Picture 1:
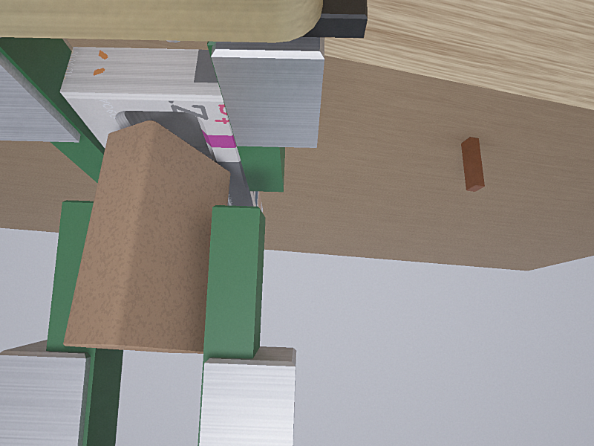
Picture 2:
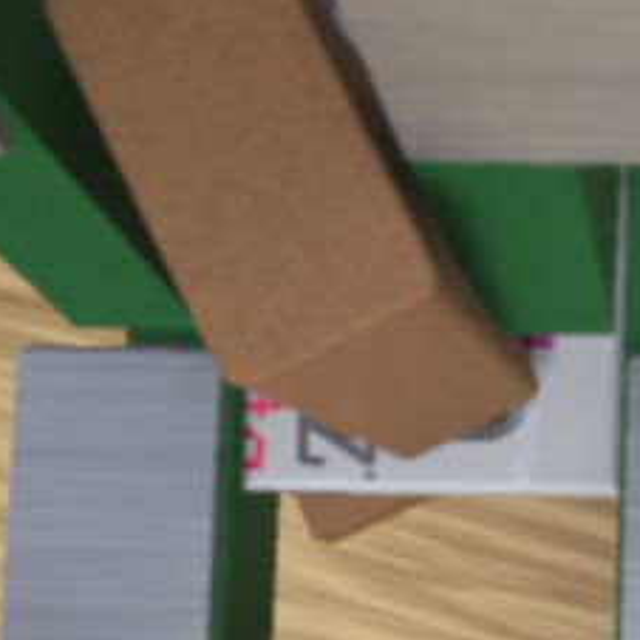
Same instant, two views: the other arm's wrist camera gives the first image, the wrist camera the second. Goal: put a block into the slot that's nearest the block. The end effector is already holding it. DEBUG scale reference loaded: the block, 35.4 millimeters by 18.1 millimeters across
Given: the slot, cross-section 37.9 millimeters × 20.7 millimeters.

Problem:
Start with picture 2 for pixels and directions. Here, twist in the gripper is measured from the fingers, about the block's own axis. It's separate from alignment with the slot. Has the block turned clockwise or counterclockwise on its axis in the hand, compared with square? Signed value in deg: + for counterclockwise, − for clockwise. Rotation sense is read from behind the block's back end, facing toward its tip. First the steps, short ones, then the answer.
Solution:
Across its tip, its midline runs from (331, 327) to (476, 255)
Square in the fingers, that would run from (323, 289) to (484, 292)
So it's rolled about 28° counterclockwise
Final answer: 28

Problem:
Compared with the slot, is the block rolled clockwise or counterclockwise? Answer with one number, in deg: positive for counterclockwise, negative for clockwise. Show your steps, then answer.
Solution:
Across its tip, its midline runs from (331, 327) to (476, 255)
Matched to the slot, that would run from (323, 289) to (484, 292)
So it's rolled about 28° counterclockwise
Final answer: 28

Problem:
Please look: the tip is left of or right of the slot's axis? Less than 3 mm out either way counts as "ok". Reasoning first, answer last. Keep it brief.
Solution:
Tip at (404, 291), slot at (425, 258)
Gap along the axis ≈ 3.6 mm
Pushed straight in, it lands at (411, 296)
Its miss has a component of 13.4 px left
Scale that way ≈ 8.71 px/mm
Offset = 13.4 / 8.71 = 1.5 mm
Final answer: ok

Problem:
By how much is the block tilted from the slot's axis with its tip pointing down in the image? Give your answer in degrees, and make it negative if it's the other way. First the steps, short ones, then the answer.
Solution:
Tip at (404, 291)
50 mm back along its center line: (264, 162)
If it were straight, that would be at (258, 190)
The difference has a component of 28.1 px up in the image
At about 12.31 px/mm, that's 28.1 / 12.31 = 2.3 mm
Its back end leans asin(2.3 / 50) = 3° that way, so its tip points down in the image
Final answer: 3

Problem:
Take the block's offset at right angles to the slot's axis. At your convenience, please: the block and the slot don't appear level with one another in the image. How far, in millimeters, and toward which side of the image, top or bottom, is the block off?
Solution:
Toward the bottom, 4.3 mm

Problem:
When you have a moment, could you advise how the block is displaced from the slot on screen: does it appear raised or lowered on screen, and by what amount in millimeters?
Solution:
Lowered, 4.3 mm
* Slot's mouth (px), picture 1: (175, 152)
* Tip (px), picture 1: (174, 155)
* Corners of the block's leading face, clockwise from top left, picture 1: (105, 133), (152, 117), (233, 173), (191, 182)
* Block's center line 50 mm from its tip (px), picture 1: (149, 323)
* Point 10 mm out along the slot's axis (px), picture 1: (170, 180)
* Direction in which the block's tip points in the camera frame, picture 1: [0.04, -0.94, 0.33]
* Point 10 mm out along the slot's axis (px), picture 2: (404, 241)
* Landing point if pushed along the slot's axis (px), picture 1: (176, 145)
